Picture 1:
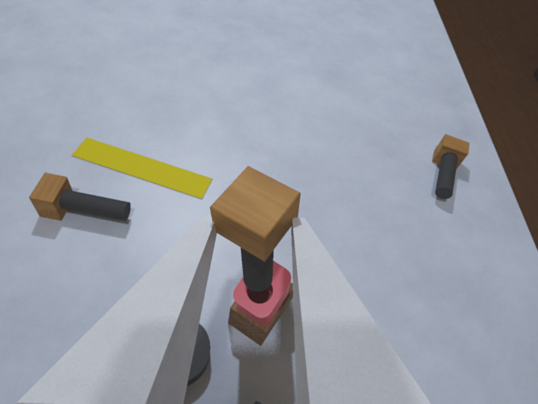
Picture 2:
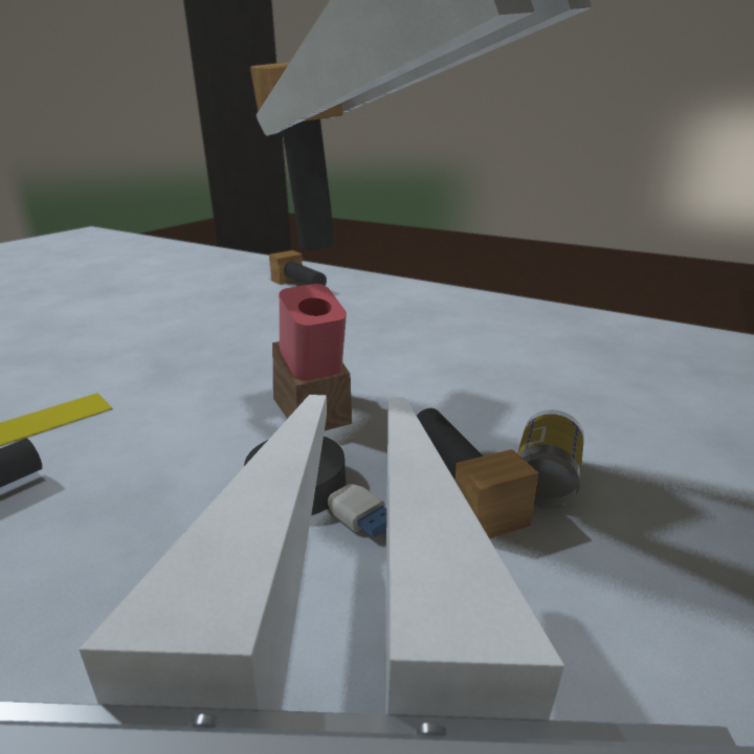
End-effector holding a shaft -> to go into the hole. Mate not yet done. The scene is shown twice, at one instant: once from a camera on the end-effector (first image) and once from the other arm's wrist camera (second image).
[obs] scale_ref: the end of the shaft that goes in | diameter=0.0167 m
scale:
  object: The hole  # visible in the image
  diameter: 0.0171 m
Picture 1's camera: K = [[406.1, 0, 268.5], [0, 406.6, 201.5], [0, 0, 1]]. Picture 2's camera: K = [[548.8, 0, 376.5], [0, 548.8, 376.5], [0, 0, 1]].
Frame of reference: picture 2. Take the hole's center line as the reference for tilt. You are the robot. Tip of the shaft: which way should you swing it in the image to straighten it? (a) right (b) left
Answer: b
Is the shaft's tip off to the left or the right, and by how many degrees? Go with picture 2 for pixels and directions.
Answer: The right, 10°
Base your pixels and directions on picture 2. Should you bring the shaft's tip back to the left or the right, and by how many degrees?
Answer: The left, 10°
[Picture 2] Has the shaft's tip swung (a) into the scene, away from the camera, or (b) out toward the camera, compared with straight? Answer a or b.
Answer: b
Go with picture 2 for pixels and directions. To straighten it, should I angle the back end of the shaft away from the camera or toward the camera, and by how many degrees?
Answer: Toward the camera, 8 degrees
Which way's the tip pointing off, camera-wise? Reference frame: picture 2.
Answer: Toward the camera.
